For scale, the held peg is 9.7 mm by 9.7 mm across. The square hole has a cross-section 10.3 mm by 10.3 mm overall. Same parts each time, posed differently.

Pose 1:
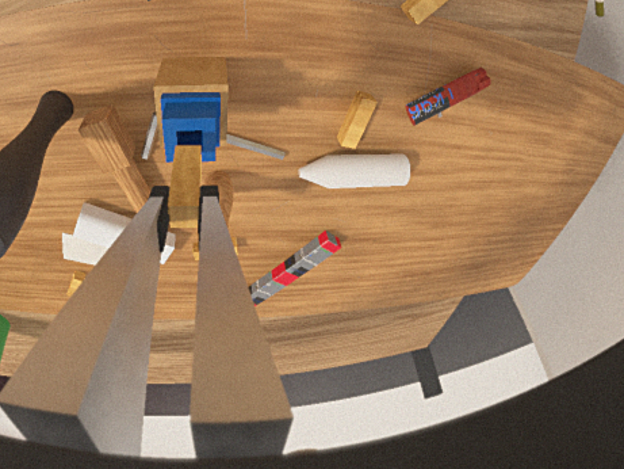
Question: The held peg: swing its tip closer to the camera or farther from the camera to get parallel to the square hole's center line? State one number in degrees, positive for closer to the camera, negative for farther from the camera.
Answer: 0
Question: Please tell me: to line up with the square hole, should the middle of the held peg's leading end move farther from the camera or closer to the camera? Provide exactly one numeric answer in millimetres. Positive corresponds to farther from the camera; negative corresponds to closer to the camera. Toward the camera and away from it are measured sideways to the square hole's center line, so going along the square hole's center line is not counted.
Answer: 0
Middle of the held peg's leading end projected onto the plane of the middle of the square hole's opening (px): (189, 141)
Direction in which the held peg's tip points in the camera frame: [-0.04, -0.69, 0.72]

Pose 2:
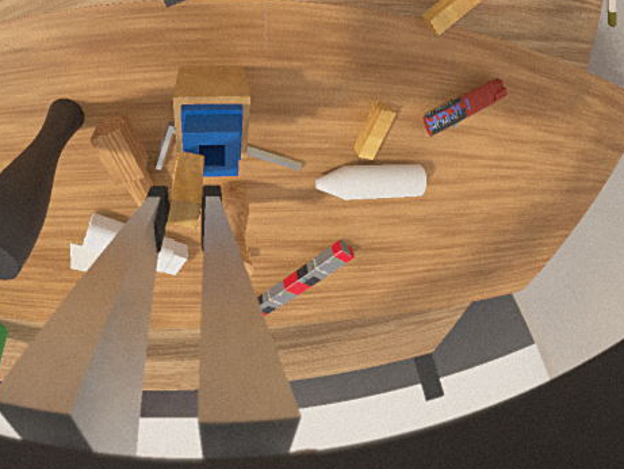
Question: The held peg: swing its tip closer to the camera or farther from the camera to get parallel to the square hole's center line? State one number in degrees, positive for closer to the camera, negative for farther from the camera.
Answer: +9
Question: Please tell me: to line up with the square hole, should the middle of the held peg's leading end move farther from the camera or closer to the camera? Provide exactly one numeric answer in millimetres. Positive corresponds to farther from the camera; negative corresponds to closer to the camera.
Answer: -3
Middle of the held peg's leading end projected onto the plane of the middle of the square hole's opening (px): (189, 161)
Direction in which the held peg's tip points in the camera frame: [-0.05, -0.57, 0.82]
